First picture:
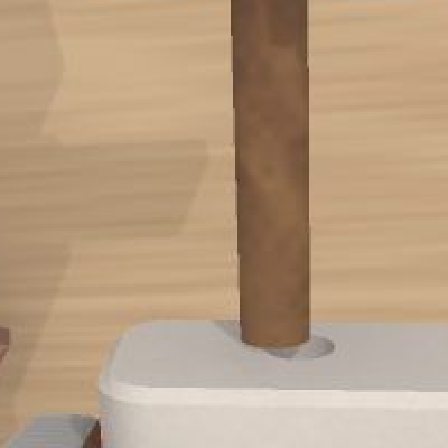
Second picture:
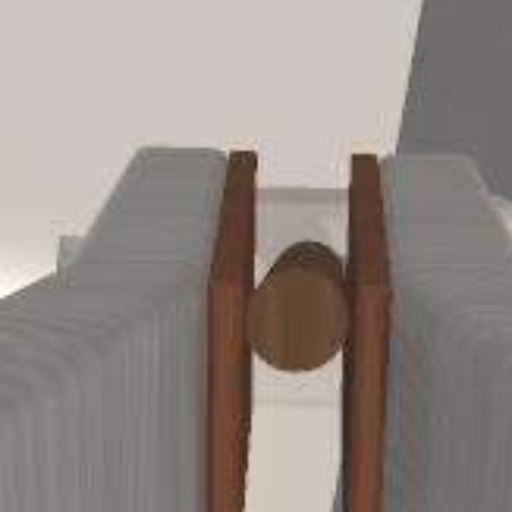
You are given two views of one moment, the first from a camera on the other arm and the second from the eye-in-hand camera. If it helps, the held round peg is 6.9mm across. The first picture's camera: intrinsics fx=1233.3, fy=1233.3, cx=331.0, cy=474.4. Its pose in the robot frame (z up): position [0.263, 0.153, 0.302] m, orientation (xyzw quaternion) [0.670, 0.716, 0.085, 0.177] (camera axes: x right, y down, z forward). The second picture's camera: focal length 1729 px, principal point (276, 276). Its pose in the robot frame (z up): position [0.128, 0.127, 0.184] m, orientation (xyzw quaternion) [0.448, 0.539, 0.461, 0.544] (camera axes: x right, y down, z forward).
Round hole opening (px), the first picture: (298, 346)
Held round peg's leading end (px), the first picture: (275, 337)
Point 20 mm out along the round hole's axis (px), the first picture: (300, 138)
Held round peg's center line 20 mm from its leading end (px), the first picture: (271, 128)
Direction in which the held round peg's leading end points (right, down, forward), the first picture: [0.00, 0.92, 0.40]
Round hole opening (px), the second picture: (332, 290)
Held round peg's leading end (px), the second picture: (308, 276)
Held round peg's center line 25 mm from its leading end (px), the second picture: (304, 293)
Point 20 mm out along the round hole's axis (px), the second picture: (335, 318)
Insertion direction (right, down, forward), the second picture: [0.02, -0.11, 0.99]
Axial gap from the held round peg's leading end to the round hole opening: 0.4 mm
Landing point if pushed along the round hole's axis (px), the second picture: (308, 275)
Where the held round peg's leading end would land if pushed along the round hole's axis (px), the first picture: (275, 341)

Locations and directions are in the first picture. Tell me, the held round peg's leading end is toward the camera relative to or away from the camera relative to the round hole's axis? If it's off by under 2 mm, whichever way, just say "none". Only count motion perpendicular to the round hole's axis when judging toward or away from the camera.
none

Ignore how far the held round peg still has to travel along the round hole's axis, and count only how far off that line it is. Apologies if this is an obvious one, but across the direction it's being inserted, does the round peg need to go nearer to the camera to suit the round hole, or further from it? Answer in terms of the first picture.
nearer

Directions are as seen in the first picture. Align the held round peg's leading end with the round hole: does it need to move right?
Yes

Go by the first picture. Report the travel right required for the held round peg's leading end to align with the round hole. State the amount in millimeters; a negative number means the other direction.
2.3

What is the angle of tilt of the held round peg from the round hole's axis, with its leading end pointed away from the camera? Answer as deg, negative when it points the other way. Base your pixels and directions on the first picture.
-3

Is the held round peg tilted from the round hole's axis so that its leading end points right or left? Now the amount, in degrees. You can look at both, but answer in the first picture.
1° right
